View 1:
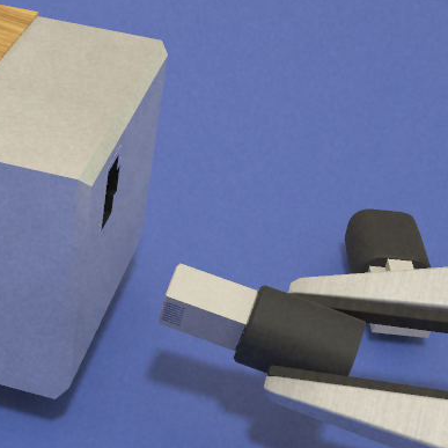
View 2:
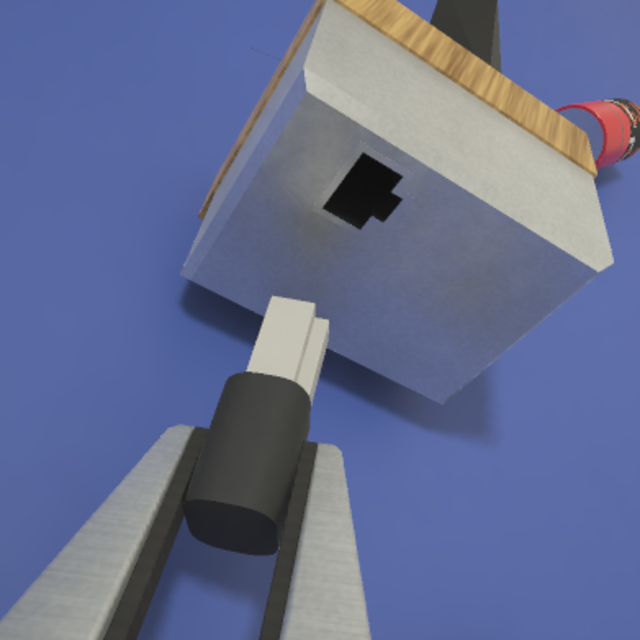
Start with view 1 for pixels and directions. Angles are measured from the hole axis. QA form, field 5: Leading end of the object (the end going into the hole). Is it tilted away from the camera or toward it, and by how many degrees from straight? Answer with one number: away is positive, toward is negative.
-3.5°

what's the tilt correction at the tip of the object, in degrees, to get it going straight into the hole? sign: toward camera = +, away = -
-3.5°

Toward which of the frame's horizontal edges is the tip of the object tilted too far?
Toward the top edge

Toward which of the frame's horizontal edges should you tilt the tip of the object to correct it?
Toward the bottom edge

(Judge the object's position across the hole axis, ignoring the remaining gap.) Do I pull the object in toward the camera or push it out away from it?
Pull it in toward the camera, 10.8 mm.

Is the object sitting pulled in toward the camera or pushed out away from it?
Pushed out away from the camera, 10.8 mm.

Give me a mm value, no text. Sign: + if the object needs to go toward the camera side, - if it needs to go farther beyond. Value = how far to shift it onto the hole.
10.8

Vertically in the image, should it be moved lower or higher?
Higher
